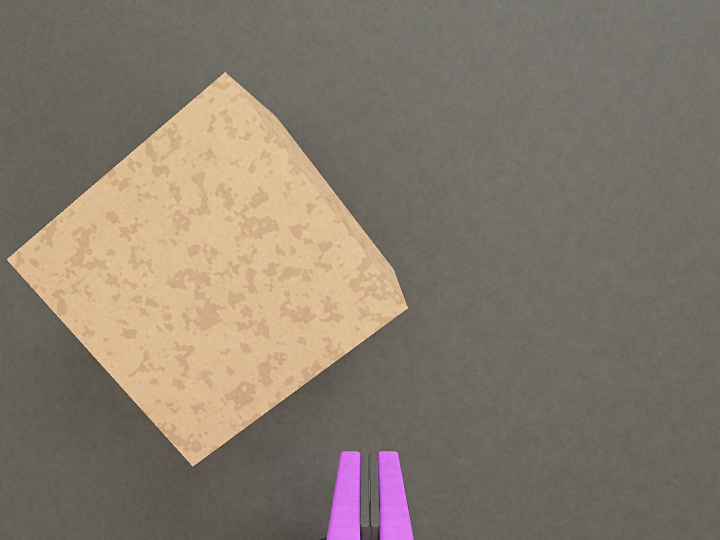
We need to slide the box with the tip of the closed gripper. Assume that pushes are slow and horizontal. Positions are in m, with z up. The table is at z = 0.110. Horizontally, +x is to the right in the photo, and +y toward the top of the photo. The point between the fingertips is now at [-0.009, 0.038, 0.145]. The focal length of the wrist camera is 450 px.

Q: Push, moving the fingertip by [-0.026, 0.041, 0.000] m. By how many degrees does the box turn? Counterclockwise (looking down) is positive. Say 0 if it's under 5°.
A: 0

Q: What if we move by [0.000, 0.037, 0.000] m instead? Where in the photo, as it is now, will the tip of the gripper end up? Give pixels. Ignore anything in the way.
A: [369, 344]

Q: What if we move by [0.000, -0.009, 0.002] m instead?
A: [369, 510]
